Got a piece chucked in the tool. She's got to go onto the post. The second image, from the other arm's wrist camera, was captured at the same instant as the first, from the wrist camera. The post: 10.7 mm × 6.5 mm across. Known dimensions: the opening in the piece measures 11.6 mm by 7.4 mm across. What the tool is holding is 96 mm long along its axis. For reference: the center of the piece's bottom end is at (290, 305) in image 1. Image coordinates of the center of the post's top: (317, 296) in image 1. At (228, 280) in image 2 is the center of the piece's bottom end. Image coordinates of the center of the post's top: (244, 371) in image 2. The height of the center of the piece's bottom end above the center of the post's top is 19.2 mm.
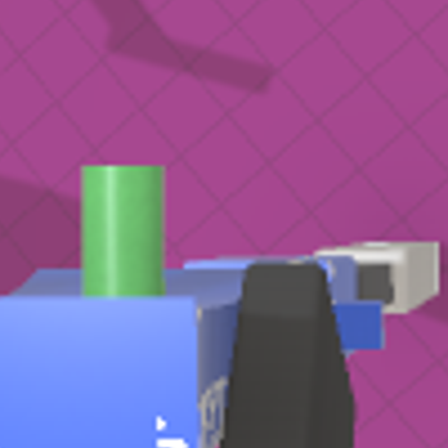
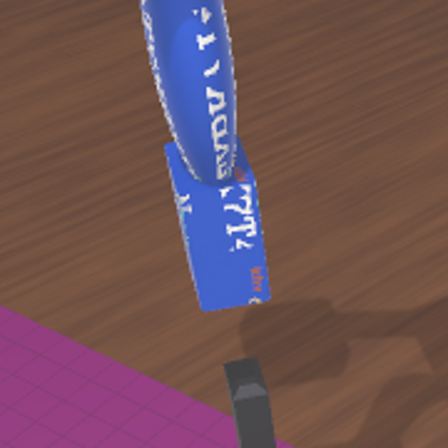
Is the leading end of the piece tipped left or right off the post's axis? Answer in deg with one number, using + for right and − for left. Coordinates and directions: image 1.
0
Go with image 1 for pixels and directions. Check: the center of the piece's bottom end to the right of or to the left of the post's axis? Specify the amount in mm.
0.0 mm
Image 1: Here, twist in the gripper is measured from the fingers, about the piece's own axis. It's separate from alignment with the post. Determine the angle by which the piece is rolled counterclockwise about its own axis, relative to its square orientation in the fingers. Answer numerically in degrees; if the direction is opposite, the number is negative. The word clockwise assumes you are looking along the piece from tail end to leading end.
0
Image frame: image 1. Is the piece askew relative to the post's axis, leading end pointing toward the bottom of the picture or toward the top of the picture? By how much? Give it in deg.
0°
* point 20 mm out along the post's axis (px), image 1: (289, 305)
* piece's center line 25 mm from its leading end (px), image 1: (246, 319)
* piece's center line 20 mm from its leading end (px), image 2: (208, 163)
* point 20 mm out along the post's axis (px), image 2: (228, 276)
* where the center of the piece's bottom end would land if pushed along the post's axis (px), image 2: (244, 371)
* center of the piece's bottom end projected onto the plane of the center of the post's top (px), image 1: (317, 296)
